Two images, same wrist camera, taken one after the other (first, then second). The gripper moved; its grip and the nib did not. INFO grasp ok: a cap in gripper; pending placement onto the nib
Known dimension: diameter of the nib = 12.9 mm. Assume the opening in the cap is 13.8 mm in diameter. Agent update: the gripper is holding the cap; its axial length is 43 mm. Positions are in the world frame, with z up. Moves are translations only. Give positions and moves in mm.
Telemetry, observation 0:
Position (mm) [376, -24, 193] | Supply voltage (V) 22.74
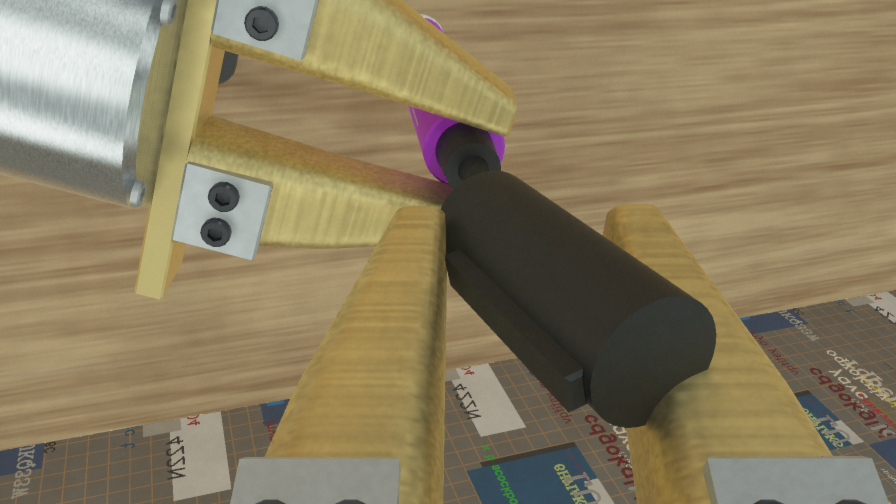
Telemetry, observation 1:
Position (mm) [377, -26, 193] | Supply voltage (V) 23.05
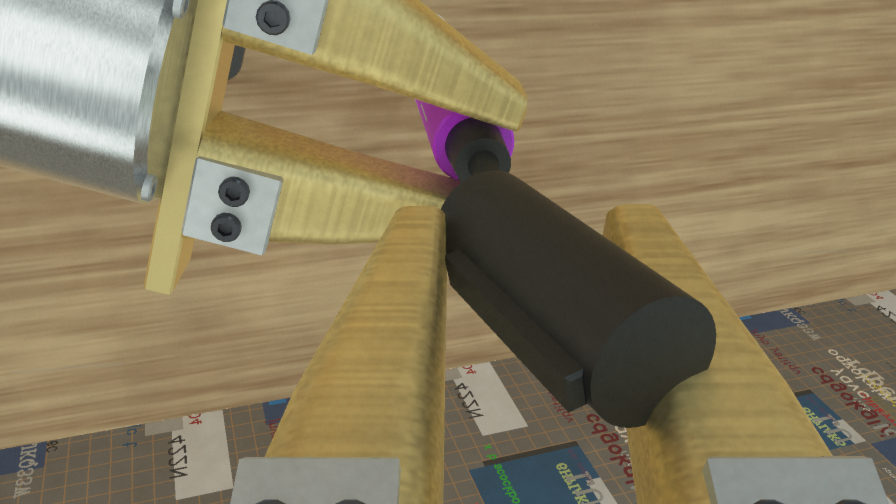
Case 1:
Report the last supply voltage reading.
23.05 V
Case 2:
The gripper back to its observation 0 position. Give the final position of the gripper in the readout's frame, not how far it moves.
[376, -24, 193]
